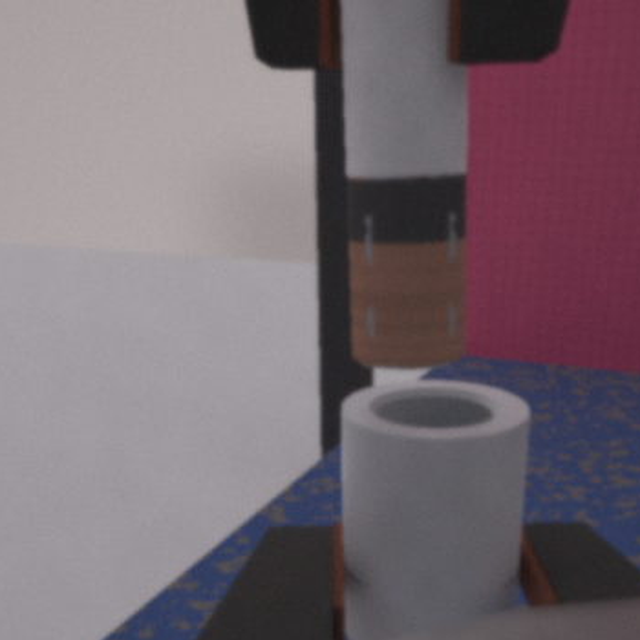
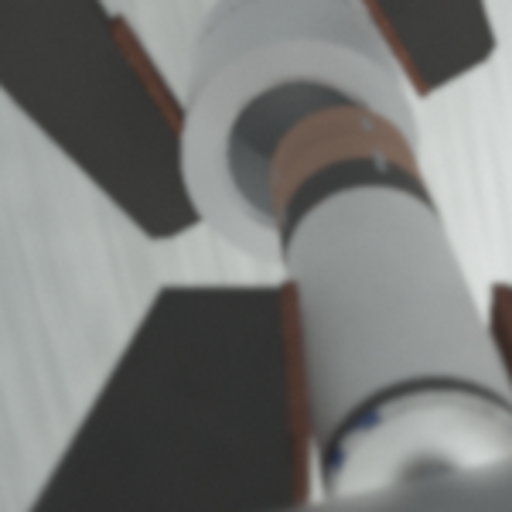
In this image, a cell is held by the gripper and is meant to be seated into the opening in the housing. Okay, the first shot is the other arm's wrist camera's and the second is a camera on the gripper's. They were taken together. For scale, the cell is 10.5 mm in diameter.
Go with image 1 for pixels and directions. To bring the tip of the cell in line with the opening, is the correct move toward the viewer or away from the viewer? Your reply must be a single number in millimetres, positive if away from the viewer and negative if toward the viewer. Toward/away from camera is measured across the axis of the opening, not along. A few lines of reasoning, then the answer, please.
Image 1: leading end at (408, 358), opening at (434, 406)
Image 2: leading end at (342, 174), opening at (301, 155)
Let g be the gap along the axis, d the offset away from image 1's camera, and s the offset to the right in image 1
s ≈ -2.6 mm
In image 1 it looks 4.5 mm out along the axis: 0.95 g + 0.31 d = 4.5
In image 2 it looks 1.7 mm out along the axis: 0.32 g + 0.9 d + 0.29 s = 1.7
Solving: g = 4.4 mm, d = 1.2 mm
Answer: -1.2
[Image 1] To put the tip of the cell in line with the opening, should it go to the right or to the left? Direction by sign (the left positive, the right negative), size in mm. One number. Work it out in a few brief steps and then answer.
Leading end at (408, 358), opening at (434, 406)
Gap along the axis ≈ 4.4 mm
Pushed straight in, it lands at (407, 402)
Its miss has a component of 26.9 px to the left
Scale that way ≈ 10.52 px/mm
Offset = 26.9 / 10.52 = 2.6 mm
Answer: -2.6
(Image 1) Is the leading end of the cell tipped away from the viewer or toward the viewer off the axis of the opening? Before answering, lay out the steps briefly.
Leading end at (408, 358)
30 mm back along its center line: (404, 4)
If it were straight, that would be at (414, 3)
The difference has a component of 1.2 px away from the viewer
At about 1.25 px/mm, that's 1.2 / 1.25 = 1.0 mm
Its tail end leans asin(1.0 / 30) = 2° that way, so its leading end points toward the viewer
Answer: Toward
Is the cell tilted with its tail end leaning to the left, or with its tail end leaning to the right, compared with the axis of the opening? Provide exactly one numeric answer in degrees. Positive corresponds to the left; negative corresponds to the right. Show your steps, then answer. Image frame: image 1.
Leading end at (408, 358)
30 mm back along its center line: (404, 4)
If it were straight, that would be at (414, 3)
The difference has a component of 10.0 px to the left
At about 12.12 px/mm, that's 10.0 / 12.12 = 0.8 mm
Its tail end leans asin(0.8 / 30) = 2° that way, so its leading end points to the right
Answer: 2
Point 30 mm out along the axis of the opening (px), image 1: (444, 60)
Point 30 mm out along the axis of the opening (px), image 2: (321, 322)
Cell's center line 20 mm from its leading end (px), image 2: (375, 288)
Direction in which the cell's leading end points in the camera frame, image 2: [-0.06, -0.35, 0.94]
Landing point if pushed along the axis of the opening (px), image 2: (339, 154)
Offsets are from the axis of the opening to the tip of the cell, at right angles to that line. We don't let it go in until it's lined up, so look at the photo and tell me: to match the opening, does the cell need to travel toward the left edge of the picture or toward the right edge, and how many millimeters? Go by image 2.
Toward the left edge, 2.8 mm
